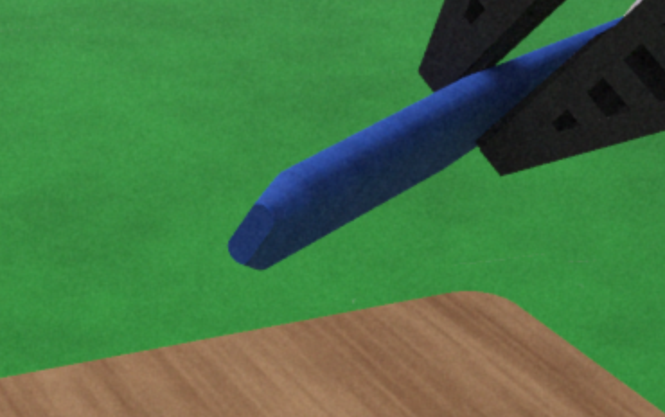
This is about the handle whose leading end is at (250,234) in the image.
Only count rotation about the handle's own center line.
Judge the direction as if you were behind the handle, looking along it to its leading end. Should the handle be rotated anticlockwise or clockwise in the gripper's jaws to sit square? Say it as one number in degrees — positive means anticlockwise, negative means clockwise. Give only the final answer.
7.6

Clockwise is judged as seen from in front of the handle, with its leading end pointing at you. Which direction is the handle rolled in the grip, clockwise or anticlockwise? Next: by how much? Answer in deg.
anticlockwise, 7.6 degrees

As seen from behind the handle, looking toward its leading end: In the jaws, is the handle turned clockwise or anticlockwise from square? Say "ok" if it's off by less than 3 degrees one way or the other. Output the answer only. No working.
clockwise

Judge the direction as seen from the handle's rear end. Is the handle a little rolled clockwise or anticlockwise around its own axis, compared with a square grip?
clockwise
